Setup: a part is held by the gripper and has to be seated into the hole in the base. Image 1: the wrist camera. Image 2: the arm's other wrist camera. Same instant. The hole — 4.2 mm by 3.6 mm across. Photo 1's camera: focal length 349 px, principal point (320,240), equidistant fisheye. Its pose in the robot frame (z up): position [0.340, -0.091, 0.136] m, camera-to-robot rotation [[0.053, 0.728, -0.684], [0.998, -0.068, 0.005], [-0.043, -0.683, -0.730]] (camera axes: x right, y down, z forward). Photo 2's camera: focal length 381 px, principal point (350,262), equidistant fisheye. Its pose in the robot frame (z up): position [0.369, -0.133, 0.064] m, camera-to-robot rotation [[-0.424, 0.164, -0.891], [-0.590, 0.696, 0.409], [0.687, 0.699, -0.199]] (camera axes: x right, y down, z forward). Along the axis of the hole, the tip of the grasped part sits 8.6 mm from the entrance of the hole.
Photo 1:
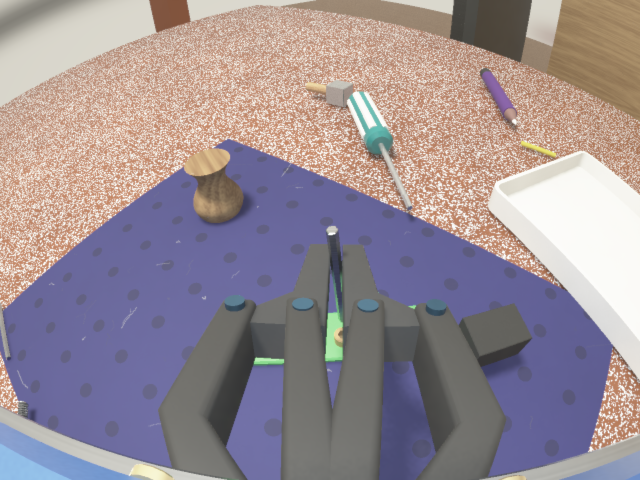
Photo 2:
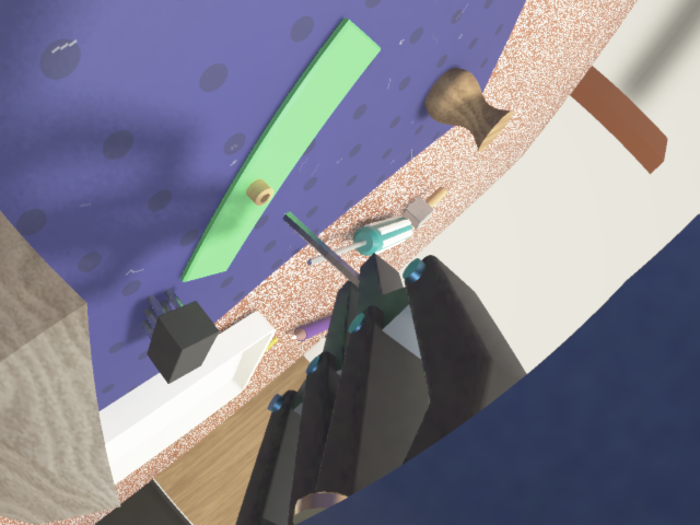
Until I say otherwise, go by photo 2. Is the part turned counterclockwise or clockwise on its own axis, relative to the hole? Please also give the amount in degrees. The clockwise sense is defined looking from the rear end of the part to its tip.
Unclear from this view: probably between 31 degrees clockwise and 2 degrees clockwise. I'd look again from closer, or from another side.
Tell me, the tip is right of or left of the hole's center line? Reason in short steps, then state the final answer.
Tip at (286,215), hole at (265,198)
Gap along the axis ≈ 8.6 mm
Pushed straight in, it lands at (269,198)
Its miss has a component of 2.9 px right
Scale that way ≈ 3.17 px/mm
Offset = 2.9 / 3.17 = 0.9 mm
So: right
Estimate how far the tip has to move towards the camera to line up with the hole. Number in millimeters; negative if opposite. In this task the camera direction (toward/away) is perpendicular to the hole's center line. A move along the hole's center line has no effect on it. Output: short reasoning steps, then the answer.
Photo 2: tip at (286,215), hole at (265,198)
Photo 1: tip at (342,319), hole at (342,334)
Let g be the gap along the axis, d the offset away from photo 2's camera, and s the offset to the right in photo 2
s ≈ 0.9 mm
In photo 2 it looks 8.6 mm out along the axis: 0.89 g + 0.46 d = 8.6
In photo 1 it looks 6.0 mm out along the axis: 0.46 g + 0.83 d + 0.31 s = 6.0
Solving: g = 8.5 mm, d = 2.2 mm
So: 2.2
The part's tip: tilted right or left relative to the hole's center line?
left
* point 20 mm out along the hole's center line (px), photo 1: (343,308)
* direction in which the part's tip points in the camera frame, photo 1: [0.11, 0.67, 0.73]
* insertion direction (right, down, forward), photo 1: [0.04, 0.68, 0.73]
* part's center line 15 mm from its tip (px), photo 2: (320,246)
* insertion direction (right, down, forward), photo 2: [-0.69, -0.70, 0.20]
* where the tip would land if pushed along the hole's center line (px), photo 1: (342,329)
